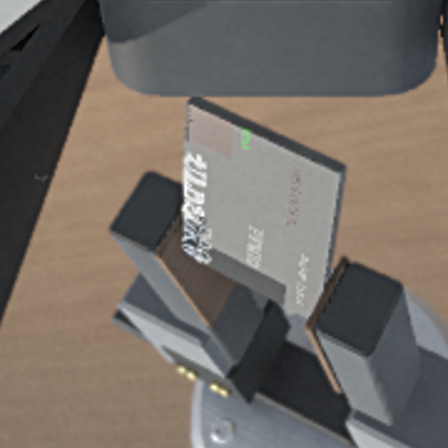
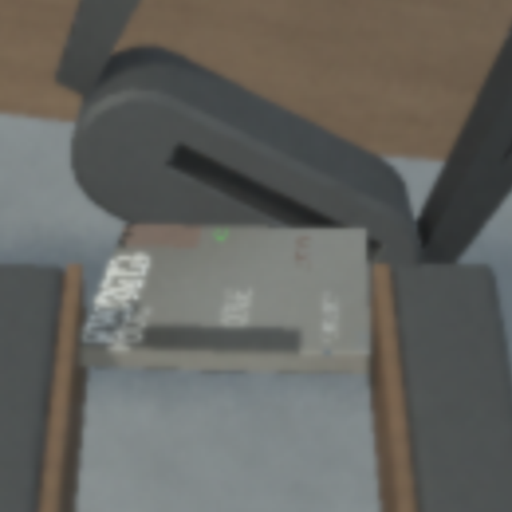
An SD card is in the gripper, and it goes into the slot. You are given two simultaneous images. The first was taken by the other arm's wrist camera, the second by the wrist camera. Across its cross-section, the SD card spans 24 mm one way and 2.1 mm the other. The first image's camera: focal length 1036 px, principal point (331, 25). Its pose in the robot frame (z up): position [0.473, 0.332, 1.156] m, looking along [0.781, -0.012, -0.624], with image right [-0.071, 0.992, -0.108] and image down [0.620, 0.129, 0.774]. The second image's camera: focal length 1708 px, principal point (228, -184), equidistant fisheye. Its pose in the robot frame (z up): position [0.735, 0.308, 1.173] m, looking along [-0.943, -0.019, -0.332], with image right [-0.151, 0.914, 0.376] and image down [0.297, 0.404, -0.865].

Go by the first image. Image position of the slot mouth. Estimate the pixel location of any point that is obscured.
(291, 70)

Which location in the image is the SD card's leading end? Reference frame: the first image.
(264, 131)

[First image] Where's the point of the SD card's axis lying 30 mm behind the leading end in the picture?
(253, 275)

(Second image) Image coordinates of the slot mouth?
(276, 208)

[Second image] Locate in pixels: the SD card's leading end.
(244, 236)

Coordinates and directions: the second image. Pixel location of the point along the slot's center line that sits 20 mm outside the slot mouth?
(281, 289)

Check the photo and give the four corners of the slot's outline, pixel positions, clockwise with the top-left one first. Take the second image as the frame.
(180, 146), (382, 247), (369, 267), (168, 167)

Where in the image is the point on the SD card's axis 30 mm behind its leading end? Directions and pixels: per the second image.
(225, 351)

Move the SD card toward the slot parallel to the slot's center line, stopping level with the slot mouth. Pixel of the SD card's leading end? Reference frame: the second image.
(243, 192)

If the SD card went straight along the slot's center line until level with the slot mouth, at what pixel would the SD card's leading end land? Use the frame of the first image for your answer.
(260, 69)

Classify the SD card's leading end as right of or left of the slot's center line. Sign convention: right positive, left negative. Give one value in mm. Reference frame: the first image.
-3.9

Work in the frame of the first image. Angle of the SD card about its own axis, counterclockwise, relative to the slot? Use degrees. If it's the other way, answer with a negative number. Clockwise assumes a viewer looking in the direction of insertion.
29

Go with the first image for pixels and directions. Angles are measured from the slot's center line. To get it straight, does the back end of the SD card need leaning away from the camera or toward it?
Away from the camera

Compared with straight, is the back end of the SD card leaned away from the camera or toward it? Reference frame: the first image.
Toward the camera

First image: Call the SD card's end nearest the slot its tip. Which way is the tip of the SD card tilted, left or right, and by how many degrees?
Right, 6 degrees

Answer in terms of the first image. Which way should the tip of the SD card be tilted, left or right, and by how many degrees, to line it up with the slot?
Left, 6 degrees

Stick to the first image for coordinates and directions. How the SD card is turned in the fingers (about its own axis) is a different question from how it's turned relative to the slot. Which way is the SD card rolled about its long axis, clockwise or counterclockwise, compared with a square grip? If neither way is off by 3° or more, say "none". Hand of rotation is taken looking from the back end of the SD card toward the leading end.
none

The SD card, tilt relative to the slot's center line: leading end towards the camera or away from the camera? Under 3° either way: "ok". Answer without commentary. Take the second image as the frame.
away

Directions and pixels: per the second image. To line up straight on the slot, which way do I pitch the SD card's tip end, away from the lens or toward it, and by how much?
Toward the lens, 5°
